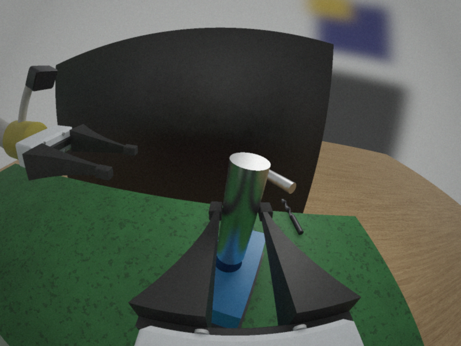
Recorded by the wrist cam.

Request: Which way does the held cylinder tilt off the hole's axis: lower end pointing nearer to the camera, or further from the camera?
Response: further
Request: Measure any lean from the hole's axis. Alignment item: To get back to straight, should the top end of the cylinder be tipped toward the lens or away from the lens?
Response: The top end should be tipped 4° away from the lens.
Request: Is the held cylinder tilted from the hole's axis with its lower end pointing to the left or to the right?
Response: left
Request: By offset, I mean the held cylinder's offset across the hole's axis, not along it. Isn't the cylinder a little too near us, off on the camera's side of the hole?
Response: No
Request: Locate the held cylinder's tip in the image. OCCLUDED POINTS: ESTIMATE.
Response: (230, 253)
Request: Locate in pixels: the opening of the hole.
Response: (228, 261)
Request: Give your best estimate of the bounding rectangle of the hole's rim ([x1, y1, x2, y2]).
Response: [214, 251, 241, 272]
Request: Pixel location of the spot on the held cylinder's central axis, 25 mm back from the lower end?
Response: (234, 237)
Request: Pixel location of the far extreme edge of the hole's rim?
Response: (229, 251)
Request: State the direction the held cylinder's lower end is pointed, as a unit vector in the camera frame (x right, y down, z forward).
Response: [-0.13, 0.88, 0.46]
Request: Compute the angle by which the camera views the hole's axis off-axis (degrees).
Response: 39
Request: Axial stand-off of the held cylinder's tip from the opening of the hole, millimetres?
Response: 11 mm
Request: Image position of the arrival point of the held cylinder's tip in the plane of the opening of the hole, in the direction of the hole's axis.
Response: (229, 259)
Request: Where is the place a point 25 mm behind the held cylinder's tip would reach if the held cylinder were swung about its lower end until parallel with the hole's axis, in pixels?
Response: (232, 235)
